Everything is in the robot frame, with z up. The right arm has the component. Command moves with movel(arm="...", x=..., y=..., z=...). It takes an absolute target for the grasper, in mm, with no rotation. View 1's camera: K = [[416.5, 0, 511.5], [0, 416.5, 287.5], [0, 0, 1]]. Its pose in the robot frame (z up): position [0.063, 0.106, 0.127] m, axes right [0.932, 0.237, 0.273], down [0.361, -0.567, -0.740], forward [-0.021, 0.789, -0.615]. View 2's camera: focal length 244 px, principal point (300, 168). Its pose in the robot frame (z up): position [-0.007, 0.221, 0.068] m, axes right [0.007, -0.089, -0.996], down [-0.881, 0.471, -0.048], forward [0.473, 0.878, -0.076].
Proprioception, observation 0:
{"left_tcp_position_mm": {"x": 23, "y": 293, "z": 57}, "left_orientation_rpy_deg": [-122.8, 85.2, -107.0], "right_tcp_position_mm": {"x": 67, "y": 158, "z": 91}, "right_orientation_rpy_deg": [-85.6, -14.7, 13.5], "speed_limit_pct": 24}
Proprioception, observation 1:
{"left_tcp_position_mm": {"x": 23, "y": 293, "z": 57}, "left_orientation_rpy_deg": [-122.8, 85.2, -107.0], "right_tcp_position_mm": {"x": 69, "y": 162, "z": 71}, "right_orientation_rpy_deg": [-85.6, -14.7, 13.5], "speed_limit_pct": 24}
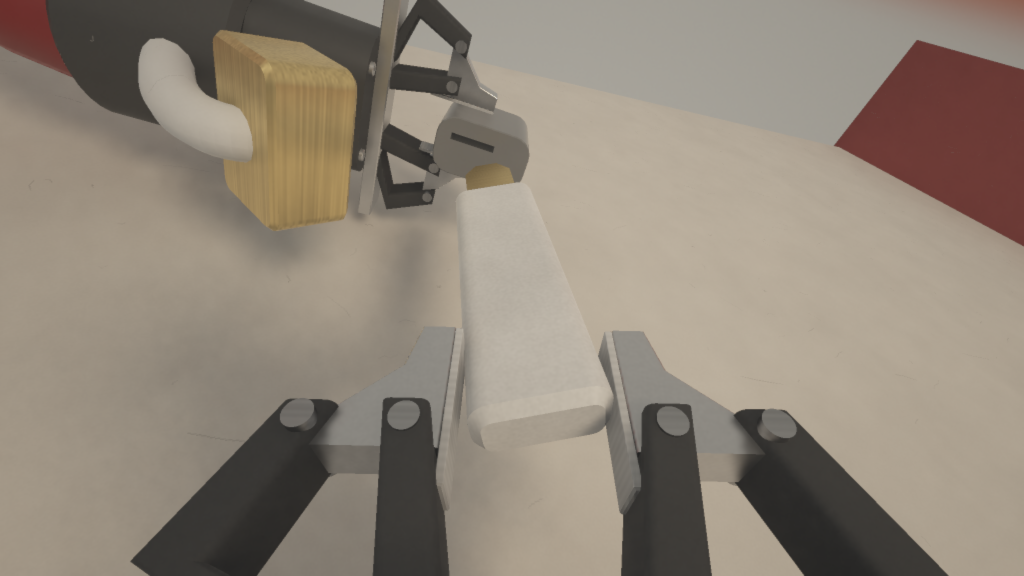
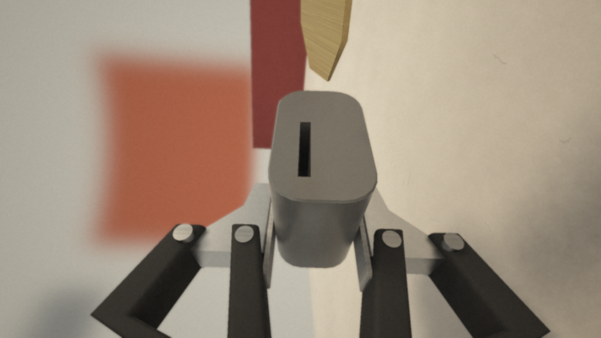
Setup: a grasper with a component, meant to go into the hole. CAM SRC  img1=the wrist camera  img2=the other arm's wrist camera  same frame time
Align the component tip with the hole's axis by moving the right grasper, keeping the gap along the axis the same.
movel(arm="right", x=62, y=161, z=74)
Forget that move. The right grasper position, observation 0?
{"x": 67, "y": 158, "z": 91}
